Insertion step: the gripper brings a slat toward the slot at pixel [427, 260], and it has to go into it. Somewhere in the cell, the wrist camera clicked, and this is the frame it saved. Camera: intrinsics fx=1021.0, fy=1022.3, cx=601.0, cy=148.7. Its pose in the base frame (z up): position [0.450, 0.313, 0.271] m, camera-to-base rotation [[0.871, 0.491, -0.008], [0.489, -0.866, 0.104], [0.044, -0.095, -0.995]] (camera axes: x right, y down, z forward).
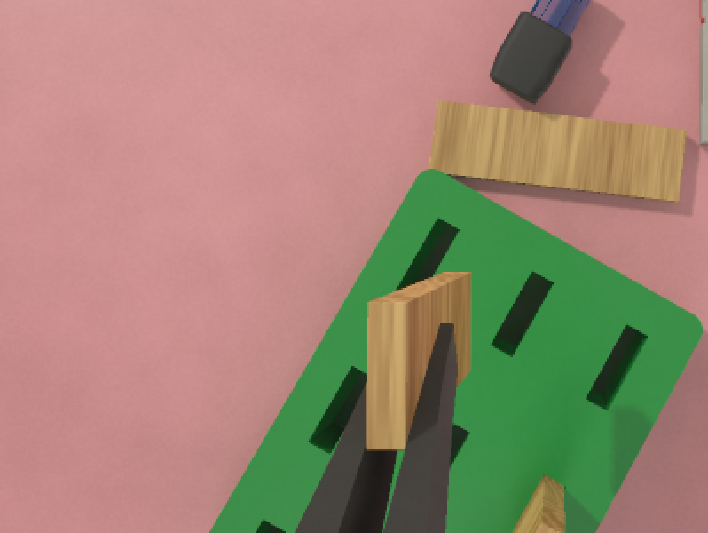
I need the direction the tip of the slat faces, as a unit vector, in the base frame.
[0.02, 0.05, -1.00]
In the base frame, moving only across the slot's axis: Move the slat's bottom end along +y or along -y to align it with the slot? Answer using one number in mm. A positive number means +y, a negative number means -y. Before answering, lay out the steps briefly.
Move right ≈ -11.1 mm, along [0.87, 0.49, 0.00]
Move down in the image ≈ -11.2 mm, along [0.49, -0.87, 0.00]
y: -11.1 × 0.49 + -11.2 × -0.87 = 4.3 mm
Answer: 4.3
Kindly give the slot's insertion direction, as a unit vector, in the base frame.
[0.00, 0.00, -1.00]
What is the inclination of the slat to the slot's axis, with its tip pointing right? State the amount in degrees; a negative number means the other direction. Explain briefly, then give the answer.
Tip at [458, 320]
50 mm back along its center line: [409, 358]
If it were straight, that would be at [425, 345]
The difference has a component of 15.4 px left
At about 6.94 px/mm, that's 15.4 / 6.94 = 2.2 mm
Its rear end leans asin(2.2 / 50) = 3° that way, so its tip points right
Answer: 3
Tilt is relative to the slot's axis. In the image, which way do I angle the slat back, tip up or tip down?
Tip down
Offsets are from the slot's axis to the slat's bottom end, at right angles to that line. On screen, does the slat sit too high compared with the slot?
No
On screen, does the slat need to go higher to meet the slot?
Yes
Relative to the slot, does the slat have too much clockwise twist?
No.
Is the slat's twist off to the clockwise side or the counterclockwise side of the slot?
counterclockwise
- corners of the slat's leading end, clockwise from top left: [445, 271], [471, 271], [470, 370], [444, 370]
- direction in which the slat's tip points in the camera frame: [0.00, 0.06, 1.00]
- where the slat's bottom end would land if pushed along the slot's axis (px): [474, 308]
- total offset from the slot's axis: 15.7 mm
